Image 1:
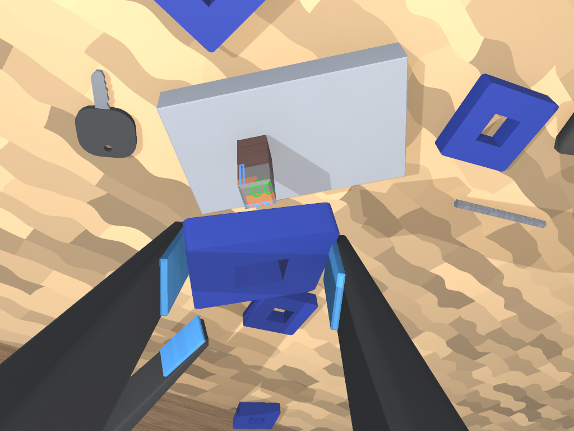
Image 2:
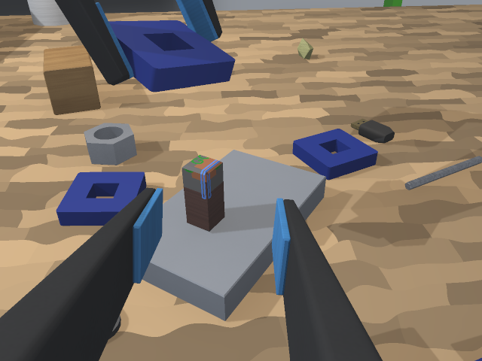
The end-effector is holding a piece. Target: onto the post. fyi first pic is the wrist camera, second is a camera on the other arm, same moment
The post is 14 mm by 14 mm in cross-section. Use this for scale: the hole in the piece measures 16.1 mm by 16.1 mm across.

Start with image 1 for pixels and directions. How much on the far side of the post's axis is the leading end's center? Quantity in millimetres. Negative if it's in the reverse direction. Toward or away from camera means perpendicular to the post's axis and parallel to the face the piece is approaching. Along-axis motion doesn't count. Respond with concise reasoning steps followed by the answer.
Image 1: leading end at (254, 245), post at (257, 196)
Image 2: leading end at (164, 63), post at (202, 162)
Let g be the gap along the axis, d the offset away from image 1's camera, and s the offset to the right in image 1
s ≈ -2.0 mm
In image 1 it looks 15.8 mm out along the axis: 0.66 g + 0.75 d + 0.01 s = 15.8
In image 2 it looks 44.5 mm out along the axis: 0.86 g - 0.38 d + 0.34 s = 44.5
Solving: g = 44.5 mm, d = -18.1 mm
Answer: -18.1
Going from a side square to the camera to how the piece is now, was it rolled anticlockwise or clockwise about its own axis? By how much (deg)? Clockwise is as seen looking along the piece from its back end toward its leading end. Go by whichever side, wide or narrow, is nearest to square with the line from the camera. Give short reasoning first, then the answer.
Across its leading end, its midline runs from (187, 254) to (318, 237)
Square to the camera, that would run from (188, 259) to (319, 232)
So it's rolled about 9° clockwise
Answer: Clockwise, 9°
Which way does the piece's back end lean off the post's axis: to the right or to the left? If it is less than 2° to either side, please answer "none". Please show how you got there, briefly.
Leading end at (254, 245)
10 mm back along its center line: (260, 273)
If it were straight, that would be at (256, 270)
The difference has a component of 4.3 px to the right
At about 3.26 px/mm, that's 4.3 / 3.26 = 1.3 mm
Its back end leans asin(1.3 / 10) = 7° that way, so its leading end points to the left
Answer: Right
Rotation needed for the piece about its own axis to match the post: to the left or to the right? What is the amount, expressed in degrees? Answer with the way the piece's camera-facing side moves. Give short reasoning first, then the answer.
Across its leading end, its midline runs from (187, 254) to (318, 237)
Matched to the post, that would run from (190, 262) to (319, 229)
So it's rolled about 15° to the right
Answer: Left, 15°
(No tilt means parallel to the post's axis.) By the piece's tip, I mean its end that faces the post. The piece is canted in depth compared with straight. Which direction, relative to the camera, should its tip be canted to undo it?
Away from the camera
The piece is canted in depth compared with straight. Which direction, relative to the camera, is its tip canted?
Toward the camera
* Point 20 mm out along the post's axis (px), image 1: (259, 230)
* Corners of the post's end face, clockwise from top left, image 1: (241, 188), (268, 183), (273, 203), (247, 208)
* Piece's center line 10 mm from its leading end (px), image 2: (168, 41)
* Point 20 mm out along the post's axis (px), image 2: (199, 124)
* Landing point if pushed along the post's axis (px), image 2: (174, 152)
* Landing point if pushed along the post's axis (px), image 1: (250, 162)
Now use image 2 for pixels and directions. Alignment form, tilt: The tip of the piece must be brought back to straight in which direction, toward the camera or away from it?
The tip must be brought back 6° toward the camera.
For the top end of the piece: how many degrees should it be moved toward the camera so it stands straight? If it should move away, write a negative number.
-6°
